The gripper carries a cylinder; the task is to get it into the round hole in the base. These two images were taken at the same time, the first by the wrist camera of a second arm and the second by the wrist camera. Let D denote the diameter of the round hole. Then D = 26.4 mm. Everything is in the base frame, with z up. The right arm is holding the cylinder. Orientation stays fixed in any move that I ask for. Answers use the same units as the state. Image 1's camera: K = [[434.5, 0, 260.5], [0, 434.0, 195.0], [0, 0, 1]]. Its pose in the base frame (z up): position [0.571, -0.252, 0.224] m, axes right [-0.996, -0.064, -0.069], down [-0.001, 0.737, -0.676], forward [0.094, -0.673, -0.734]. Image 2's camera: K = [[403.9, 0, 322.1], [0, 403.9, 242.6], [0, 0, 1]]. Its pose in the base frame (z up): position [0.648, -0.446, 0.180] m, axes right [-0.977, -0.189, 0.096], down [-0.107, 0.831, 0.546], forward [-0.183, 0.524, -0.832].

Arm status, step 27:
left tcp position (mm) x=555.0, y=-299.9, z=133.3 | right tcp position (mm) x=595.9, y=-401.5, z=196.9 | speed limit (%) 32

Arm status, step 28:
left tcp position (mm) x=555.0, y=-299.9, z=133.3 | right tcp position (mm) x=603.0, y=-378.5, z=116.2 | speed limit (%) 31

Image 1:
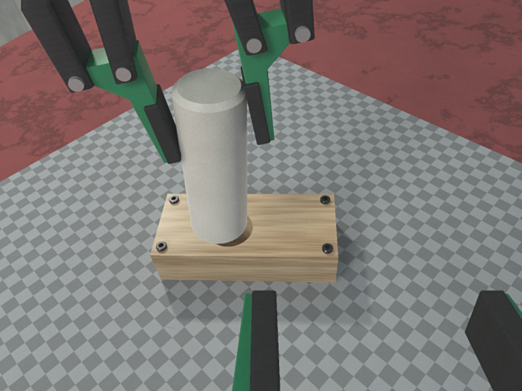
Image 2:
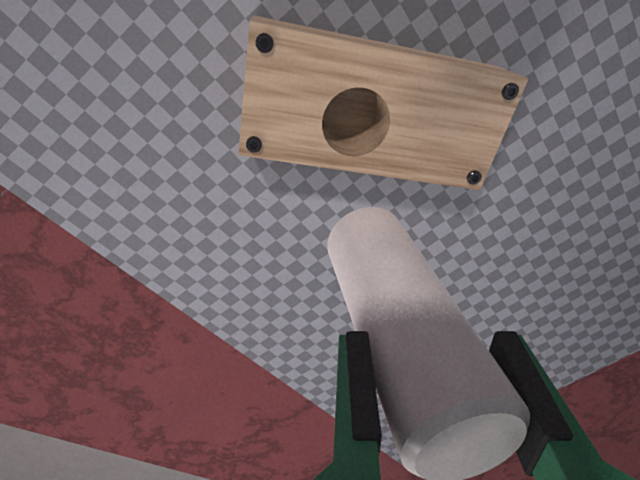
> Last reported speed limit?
31%
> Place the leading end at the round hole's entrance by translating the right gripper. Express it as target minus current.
x=2.8, y=-27.6, z=-38.3
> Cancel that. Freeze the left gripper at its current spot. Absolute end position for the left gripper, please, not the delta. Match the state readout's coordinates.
x=555.0, y=-299.9, z=133.3
